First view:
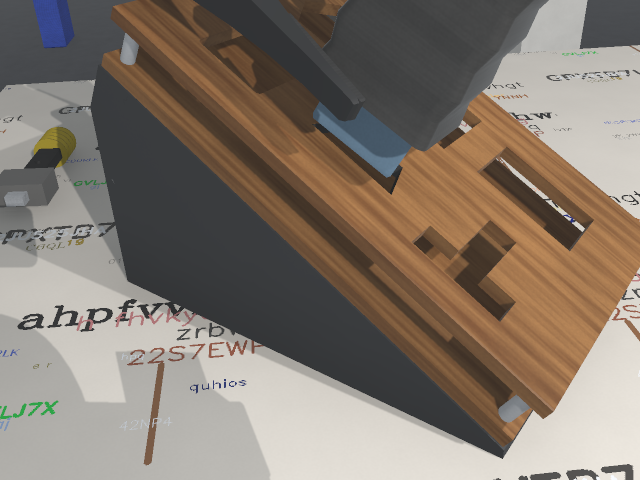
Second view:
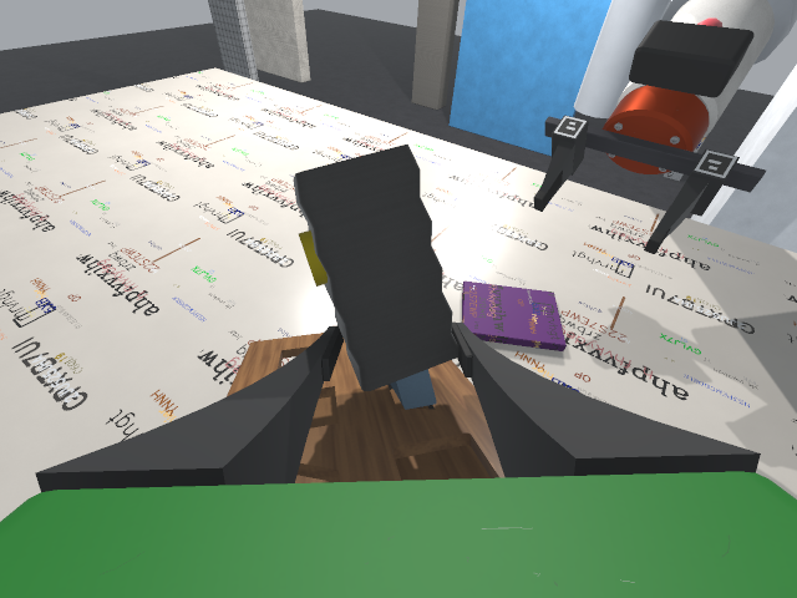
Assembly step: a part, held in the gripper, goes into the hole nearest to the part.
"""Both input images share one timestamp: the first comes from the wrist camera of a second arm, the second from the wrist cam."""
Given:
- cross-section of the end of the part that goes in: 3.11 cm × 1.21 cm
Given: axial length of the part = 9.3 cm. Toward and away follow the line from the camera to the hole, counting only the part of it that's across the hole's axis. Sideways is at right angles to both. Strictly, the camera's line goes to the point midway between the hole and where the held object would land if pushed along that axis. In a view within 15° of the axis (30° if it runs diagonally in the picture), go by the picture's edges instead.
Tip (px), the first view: (357, 142)
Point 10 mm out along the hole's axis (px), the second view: (406, 369)
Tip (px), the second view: (410, 391)
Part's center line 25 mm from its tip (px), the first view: (399, 78)
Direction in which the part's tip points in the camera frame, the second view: [0.25, 0.92, 0.31]
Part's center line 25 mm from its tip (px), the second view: (395, 338)
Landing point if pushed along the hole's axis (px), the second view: (410, 394)
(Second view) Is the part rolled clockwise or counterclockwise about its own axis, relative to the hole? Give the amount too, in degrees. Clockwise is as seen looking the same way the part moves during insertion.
3.9° counterclockwise
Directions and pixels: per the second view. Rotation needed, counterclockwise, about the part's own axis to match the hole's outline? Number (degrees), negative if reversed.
-3.9
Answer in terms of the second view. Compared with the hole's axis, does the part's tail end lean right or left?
Left
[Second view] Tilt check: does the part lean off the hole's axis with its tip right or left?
Right
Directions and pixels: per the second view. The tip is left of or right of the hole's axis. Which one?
Right
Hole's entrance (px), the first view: (363, 151)
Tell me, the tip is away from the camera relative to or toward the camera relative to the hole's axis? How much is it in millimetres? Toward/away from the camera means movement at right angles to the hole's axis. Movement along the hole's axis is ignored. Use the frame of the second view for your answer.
2.8 mm toward
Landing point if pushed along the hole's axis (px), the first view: (355, 145)
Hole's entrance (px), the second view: (407, 391)
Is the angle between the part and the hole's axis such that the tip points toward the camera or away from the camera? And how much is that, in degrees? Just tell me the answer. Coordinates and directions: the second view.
3.2° away
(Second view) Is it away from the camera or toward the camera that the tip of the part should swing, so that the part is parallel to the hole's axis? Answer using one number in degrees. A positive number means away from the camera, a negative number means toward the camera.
-3.2
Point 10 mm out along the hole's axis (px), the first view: (377, 128)
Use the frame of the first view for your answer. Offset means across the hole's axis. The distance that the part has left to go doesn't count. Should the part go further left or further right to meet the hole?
right
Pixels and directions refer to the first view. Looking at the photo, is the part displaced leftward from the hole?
Yes
